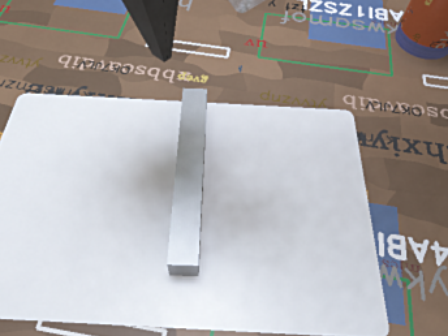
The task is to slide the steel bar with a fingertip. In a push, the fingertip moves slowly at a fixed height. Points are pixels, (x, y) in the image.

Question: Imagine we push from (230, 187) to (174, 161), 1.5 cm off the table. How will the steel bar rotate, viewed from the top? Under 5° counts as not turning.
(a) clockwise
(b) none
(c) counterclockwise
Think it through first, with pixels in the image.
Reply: In the image, it goes mostly left.
The center of mass is at (190, 172).
The push's line passes through the center of mass.
Pushing left, through the center of mass, slides it with almost no turn.
Answer: b
